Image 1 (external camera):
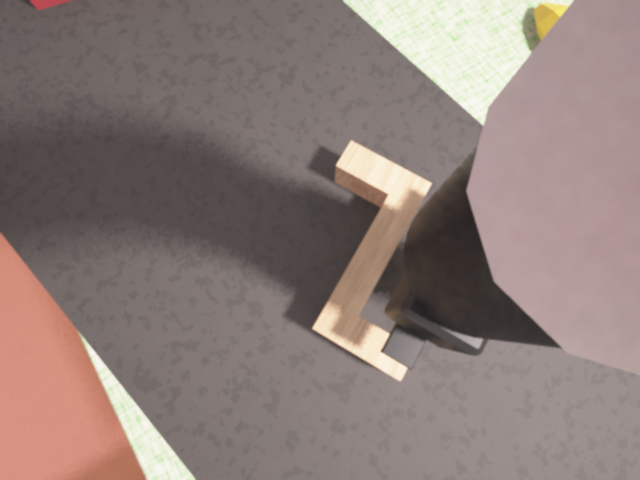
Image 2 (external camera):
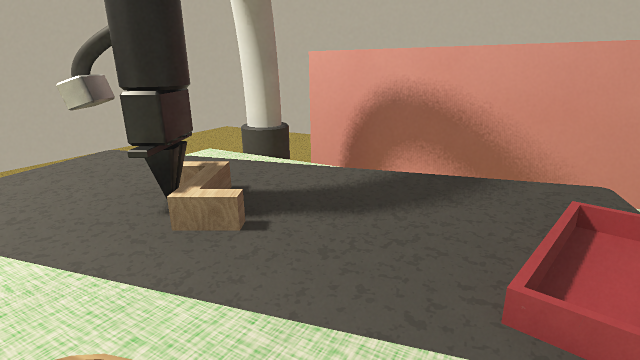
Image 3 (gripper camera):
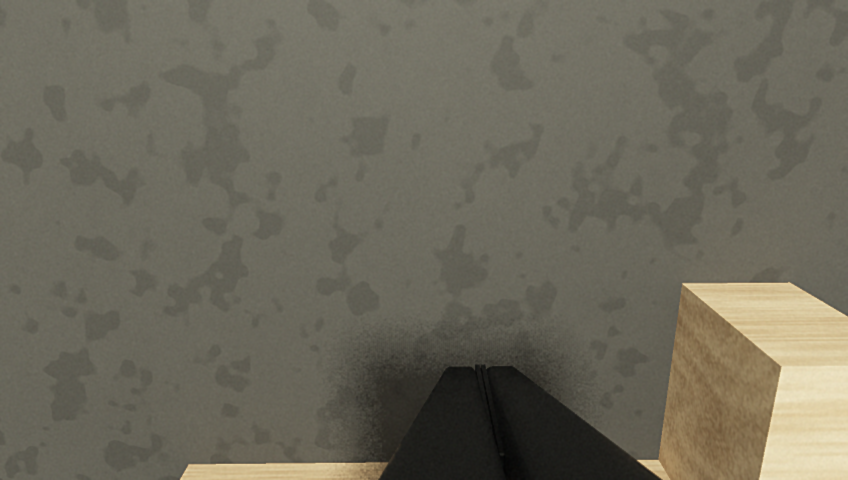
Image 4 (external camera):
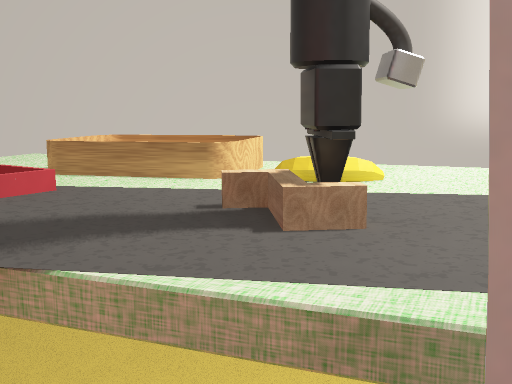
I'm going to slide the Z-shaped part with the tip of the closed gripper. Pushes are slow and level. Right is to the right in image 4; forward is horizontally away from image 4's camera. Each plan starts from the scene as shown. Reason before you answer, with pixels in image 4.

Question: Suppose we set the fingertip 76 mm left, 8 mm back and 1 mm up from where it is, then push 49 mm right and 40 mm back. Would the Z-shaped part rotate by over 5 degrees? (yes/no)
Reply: Center of mass: (285, 196)
Path: (227, 205) to (296, 214)
Looking along the push, its line passes 32 mm right of the center of mass.
Pushing on the right turns it counterclockwise.
Answer: yes

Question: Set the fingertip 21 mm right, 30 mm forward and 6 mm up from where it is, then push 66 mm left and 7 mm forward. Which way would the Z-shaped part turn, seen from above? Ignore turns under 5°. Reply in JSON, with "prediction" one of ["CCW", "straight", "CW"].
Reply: Center of mass: (285, 196)
Path: (349, 190) to (267, 190)
Looking along the push, its line passes 38 mm right of the center of mass.
Pushing on the right turns it counterclockwise.
Answer: {"prediction": "CCW"}
